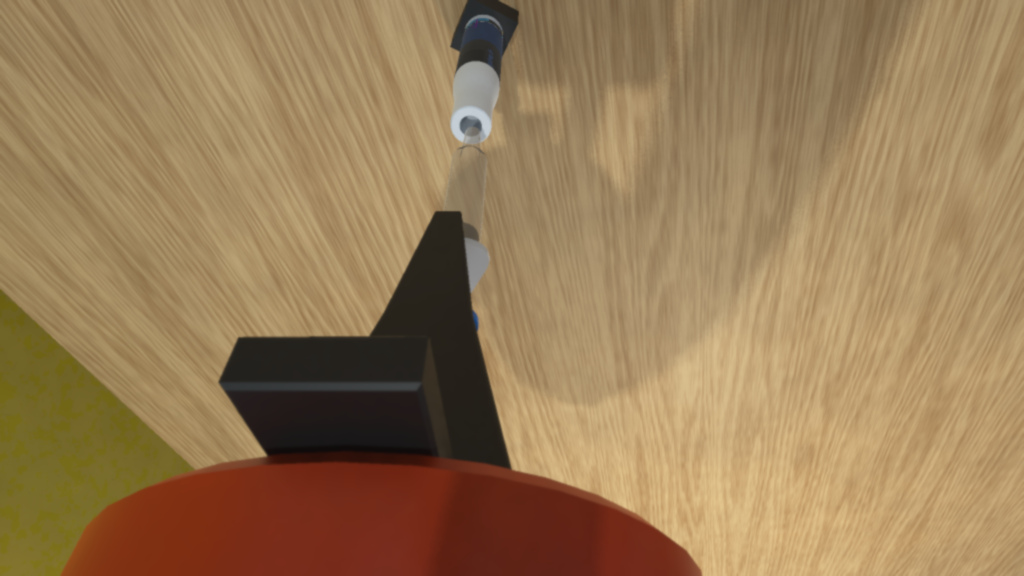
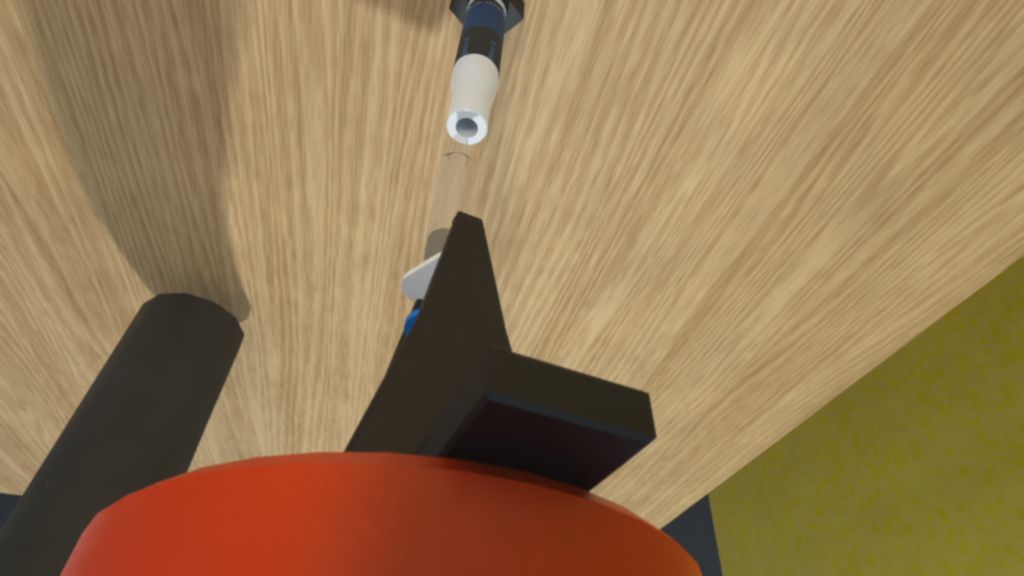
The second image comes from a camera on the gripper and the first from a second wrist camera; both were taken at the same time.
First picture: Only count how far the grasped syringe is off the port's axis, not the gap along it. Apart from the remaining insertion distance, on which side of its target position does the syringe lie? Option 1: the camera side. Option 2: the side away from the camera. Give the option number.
1
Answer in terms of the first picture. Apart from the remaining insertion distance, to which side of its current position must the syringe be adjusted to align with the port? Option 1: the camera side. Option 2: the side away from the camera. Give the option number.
2
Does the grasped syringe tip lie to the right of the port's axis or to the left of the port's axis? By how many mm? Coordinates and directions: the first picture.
right, 1 mm
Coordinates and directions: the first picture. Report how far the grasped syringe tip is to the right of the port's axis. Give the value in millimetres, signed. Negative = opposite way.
1
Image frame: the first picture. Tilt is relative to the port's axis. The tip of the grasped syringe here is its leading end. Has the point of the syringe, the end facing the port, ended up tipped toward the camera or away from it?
Toward the camera
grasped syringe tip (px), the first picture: (472,133)
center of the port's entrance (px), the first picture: (470,126)
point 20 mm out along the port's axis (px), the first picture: (465,160)
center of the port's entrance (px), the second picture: (466,127)
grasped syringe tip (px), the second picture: (460,139)
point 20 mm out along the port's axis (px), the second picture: (459,168)
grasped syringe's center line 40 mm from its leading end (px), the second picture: (447,226)
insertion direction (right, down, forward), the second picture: [0.05, -0.75, 0.66]
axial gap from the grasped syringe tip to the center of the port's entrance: 6 mm
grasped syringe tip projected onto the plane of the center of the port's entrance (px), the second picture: (462,128)
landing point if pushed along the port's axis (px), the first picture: (474,124)
